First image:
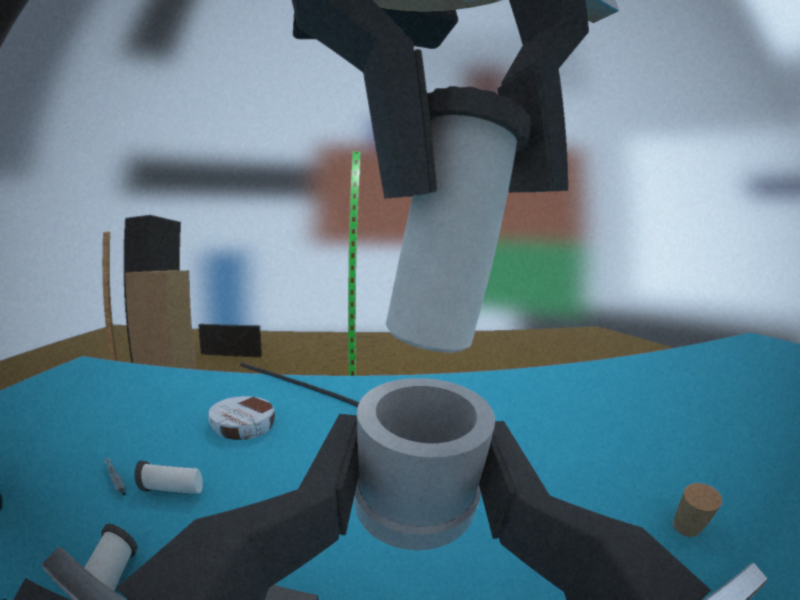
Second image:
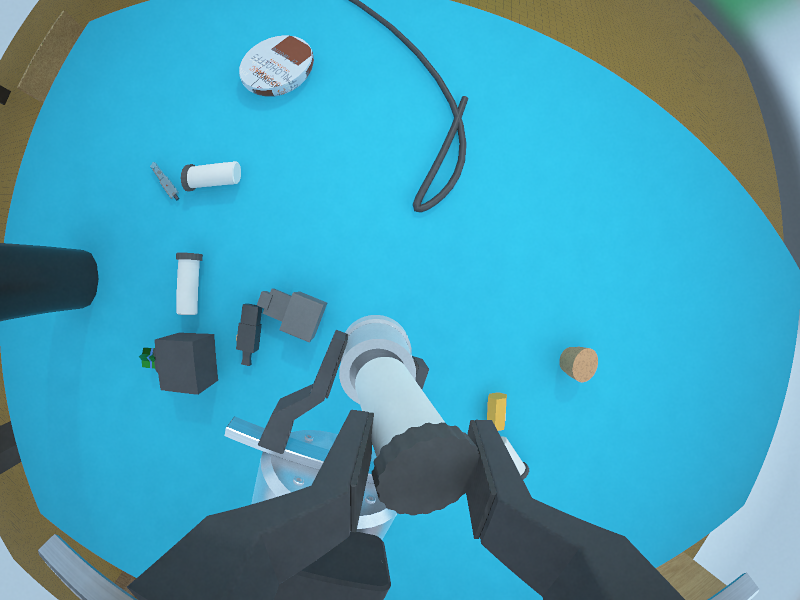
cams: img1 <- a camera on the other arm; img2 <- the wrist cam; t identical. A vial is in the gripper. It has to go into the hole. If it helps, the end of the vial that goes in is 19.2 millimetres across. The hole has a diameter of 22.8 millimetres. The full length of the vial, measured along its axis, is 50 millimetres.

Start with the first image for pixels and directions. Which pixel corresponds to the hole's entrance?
(426, 410)
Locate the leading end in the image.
(427, 336)
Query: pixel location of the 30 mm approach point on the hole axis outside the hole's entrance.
(439, 277)
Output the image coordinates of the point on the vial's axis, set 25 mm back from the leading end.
(454, 222)
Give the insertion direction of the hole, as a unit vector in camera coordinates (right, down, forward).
[-0.05, 0.97, 0.25]
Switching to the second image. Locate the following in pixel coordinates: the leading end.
(382, 381)
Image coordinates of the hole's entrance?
(377, 375)
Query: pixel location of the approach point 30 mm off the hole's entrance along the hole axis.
(381, 414)
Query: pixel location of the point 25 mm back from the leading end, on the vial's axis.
(401, 419)
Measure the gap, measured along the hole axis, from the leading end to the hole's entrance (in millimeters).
16.1
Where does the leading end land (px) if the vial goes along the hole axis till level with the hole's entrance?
(380, 363)
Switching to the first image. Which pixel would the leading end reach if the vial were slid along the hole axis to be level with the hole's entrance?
(422, 398)
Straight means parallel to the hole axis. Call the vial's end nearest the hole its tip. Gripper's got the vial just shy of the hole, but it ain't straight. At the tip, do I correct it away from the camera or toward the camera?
Away
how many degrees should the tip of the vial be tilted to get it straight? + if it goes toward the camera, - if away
-3°
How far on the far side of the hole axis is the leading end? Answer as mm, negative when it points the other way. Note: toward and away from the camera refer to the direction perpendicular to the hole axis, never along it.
+5.0
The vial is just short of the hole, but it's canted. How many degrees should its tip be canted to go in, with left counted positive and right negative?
-8°
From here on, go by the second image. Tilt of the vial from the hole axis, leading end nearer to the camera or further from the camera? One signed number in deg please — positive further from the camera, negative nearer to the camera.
-1
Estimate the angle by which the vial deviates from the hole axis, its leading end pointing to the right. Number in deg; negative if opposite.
-9
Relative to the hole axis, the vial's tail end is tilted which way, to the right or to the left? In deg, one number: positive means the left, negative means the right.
-9
